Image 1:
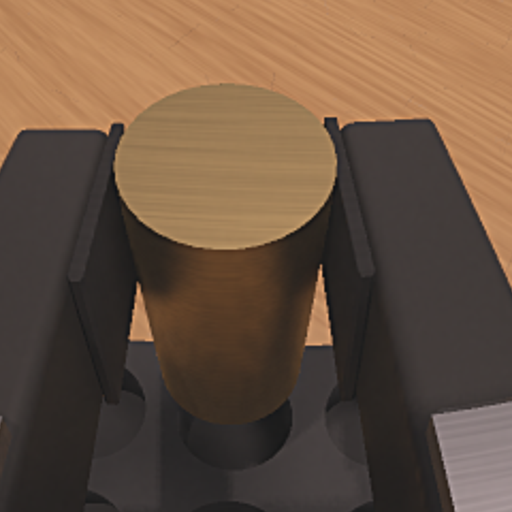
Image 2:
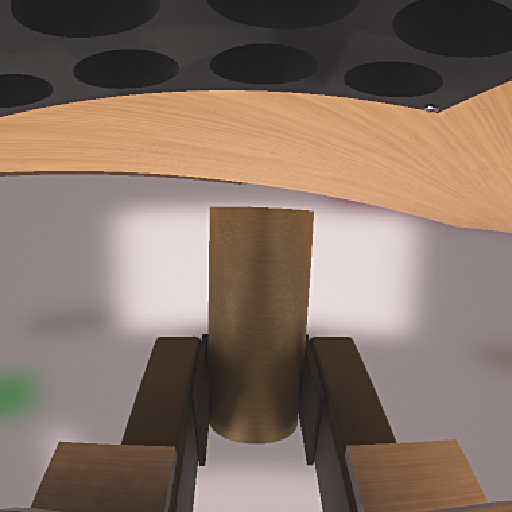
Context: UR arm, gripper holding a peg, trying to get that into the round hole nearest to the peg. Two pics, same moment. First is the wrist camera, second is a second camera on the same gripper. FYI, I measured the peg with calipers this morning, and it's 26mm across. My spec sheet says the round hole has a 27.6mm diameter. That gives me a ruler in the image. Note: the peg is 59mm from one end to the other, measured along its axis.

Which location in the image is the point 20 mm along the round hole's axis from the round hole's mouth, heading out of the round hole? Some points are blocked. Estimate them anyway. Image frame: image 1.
[231, 392]
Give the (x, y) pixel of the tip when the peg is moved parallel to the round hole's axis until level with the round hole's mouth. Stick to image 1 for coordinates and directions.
[236, 415]
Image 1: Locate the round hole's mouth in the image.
[234, 417]
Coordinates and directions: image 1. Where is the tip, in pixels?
[230, 361]
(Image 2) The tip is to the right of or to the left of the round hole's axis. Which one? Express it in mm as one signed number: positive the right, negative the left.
-1
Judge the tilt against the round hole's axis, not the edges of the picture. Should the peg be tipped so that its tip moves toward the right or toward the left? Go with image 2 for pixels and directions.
Its tip should move toward the left.
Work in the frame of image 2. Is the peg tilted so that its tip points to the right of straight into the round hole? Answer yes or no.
yes
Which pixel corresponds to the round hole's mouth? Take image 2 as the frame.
[263, 66]
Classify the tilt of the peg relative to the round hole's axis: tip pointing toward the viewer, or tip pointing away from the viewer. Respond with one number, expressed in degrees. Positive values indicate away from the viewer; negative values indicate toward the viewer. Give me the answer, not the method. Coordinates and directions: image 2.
-2.8
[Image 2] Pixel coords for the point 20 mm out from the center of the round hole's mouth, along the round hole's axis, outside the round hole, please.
[264, 136]
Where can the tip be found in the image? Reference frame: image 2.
[262, 208]
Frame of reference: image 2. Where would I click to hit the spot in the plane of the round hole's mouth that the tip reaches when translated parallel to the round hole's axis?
[261, 66]
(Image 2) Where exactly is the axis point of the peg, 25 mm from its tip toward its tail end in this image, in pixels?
[258, 304]
